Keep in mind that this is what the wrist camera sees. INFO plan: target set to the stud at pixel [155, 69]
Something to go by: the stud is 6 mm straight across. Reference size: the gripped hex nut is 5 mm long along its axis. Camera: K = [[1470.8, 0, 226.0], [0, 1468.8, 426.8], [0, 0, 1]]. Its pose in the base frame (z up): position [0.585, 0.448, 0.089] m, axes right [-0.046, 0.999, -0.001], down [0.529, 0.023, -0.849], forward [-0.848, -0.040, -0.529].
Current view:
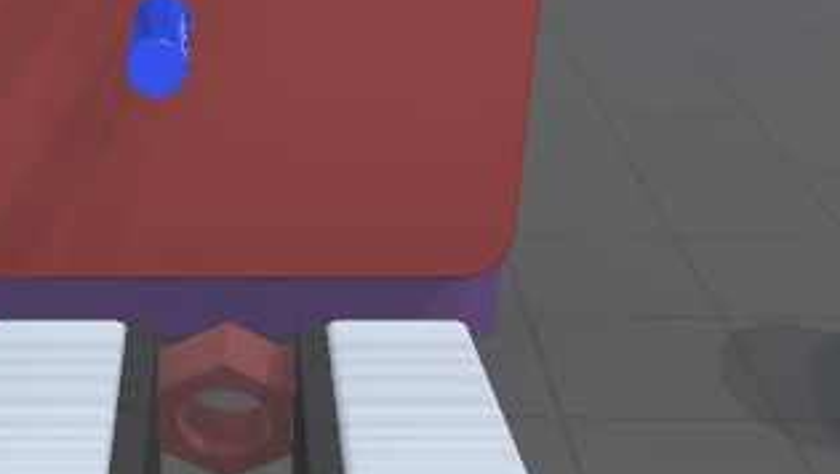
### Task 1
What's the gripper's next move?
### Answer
Swing the gripped hex nut's back end 3° to the right and 11° nearer to the camera, pivoting on its leading end. Move the gripped hex nut 7.6 mm to the left and 8.8 mm nearer to the camera. Then slide it straight on.
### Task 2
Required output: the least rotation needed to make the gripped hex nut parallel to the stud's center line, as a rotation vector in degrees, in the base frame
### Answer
[0, -10, 4]
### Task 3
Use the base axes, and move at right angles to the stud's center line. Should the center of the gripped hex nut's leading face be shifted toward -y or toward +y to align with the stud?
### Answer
-y
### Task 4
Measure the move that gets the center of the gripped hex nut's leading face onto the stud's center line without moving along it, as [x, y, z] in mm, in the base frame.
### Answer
[0.3, -7.0, 9.3]
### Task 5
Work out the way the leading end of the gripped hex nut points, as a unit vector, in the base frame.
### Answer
[-0.98, 0.02, 0.18]
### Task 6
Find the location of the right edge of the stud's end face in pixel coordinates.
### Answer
(186, 71)
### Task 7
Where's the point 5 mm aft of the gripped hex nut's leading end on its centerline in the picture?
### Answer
(225, 423)
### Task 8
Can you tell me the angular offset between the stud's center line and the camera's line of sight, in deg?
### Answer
18°
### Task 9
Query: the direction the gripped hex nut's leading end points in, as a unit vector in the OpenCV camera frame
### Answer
[0.07, -0.67, 0.74]
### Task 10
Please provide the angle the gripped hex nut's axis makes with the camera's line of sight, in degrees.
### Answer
41°
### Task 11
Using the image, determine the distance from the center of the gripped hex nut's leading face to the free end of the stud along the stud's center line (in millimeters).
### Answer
43.1 mm
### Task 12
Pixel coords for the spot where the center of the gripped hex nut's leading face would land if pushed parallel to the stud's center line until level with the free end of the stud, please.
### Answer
(228, 160)
